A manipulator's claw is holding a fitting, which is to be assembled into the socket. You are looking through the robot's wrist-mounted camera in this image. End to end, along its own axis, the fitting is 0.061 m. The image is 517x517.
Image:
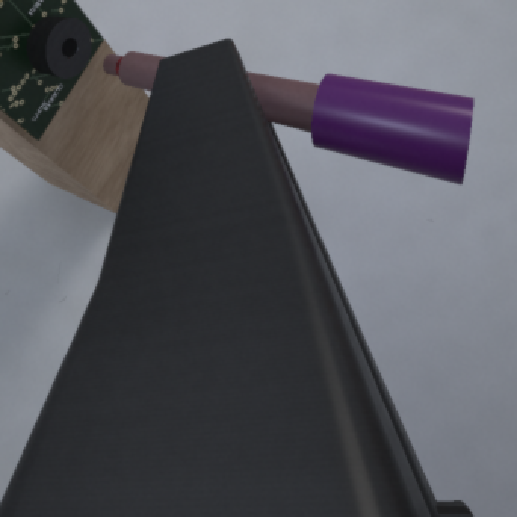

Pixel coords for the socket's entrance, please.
[70, 48]
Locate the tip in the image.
[109, 63]
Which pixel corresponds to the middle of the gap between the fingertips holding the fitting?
[212, 76]
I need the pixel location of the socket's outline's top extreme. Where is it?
[72, 38]
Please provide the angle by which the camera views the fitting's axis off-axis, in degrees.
51
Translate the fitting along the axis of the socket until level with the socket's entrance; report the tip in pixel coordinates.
[69, 56]
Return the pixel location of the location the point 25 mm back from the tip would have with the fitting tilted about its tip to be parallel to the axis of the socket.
[217, 84]
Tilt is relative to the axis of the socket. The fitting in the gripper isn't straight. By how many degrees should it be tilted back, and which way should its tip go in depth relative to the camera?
2°, tip away from the camera
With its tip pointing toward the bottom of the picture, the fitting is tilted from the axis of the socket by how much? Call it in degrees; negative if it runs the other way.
-1
